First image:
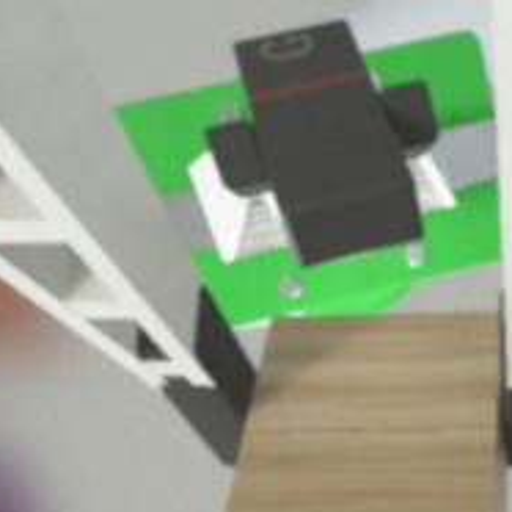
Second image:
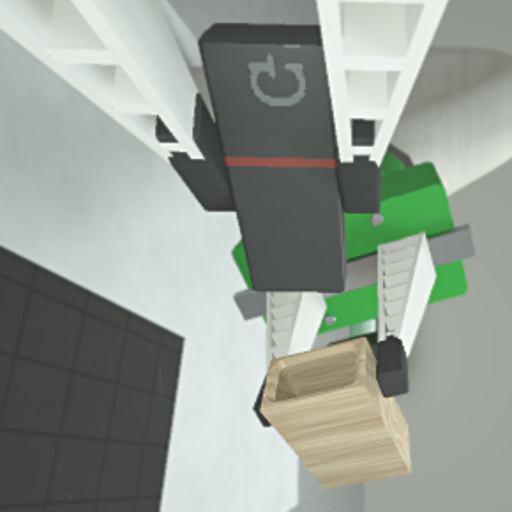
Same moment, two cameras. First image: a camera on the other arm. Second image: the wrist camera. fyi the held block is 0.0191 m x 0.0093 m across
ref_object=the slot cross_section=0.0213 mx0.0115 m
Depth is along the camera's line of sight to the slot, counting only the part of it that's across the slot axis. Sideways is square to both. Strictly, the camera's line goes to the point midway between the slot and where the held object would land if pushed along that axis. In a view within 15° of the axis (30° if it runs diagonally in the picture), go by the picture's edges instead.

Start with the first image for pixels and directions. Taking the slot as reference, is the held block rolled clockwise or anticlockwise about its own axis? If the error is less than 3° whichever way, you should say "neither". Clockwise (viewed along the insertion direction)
neither
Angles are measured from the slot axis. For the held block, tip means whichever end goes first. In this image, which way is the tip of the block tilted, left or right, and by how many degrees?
Right, 17 degrees
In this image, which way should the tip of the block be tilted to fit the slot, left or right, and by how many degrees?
Left, 17 degrees
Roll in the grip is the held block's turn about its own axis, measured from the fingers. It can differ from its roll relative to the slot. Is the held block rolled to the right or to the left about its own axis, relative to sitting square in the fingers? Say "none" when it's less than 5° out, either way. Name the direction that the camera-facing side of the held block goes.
none
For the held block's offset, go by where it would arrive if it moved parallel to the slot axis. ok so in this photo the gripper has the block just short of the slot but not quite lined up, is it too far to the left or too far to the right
too far to the left
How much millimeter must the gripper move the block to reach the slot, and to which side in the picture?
8 mm to the right
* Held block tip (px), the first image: [355, 228]
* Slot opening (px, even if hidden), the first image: [400, 369]
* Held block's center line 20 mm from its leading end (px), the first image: [328, 147]
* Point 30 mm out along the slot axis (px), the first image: [417, 221]
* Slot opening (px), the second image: [313, 371]
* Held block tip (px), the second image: [301, 281]
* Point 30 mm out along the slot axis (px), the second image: [254, 279]
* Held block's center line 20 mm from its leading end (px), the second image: [290, 193]
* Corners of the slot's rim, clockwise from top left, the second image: [277, 364], [354, 345], [353, 380], [271, 398]
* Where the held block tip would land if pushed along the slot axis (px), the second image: [343, 357]
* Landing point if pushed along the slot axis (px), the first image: [333, 354]
